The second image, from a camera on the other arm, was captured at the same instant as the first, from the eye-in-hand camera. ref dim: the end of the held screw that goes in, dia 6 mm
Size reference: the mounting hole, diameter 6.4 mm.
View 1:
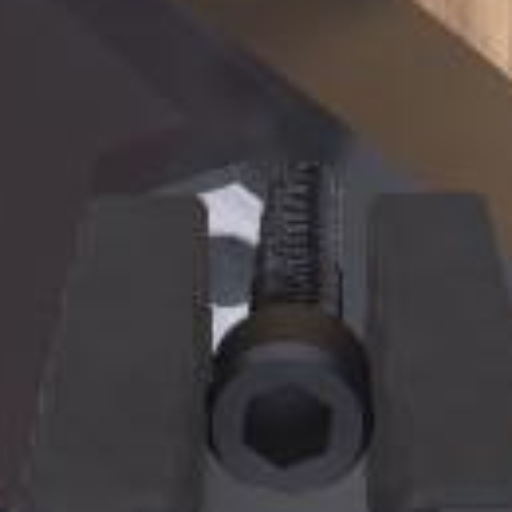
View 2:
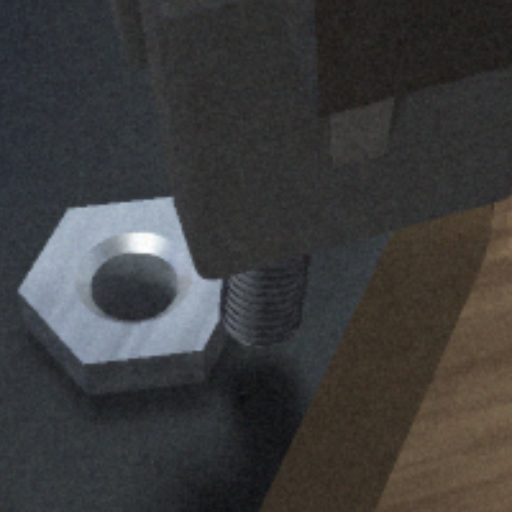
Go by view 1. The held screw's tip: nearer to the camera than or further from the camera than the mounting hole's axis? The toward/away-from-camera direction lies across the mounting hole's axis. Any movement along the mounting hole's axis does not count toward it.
Nearer

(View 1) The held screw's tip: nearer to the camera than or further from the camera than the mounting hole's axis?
Nearer

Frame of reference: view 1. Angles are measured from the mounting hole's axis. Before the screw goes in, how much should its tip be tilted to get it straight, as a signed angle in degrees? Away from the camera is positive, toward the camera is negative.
-5°

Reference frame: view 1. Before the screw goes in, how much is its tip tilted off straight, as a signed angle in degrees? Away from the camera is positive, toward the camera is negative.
+5°

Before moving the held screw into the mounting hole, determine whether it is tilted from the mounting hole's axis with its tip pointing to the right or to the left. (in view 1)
Left

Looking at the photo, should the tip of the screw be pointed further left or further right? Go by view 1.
It should be pointed further right.
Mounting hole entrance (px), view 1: (223, 278)
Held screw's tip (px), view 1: (303, 195)
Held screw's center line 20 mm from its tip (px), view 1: (294, 320)
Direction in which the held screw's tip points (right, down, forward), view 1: [0.02, -0.26, 0.97]
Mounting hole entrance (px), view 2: (133, 277)
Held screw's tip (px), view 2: (259, 315)
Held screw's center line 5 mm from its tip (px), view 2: (265, 273)
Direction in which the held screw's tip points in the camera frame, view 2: [-0.08, 0.56, 0.82]
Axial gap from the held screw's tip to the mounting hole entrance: 0.04 cm
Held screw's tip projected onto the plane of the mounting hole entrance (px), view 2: (260, 319)
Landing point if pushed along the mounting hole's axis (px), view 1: (304, 192)

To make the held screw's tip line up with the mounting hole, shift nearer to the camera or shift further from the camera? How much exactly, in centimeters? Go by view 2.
0.46 cm further

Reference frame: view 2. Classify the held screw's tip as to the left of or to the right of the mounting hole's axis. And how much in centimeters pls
0.88 cm right

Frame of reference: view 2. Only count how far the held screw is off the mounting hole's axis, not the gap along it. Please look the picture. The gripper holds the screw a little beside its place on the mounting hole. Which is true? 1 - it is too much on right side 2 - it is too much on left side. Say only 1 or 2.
1
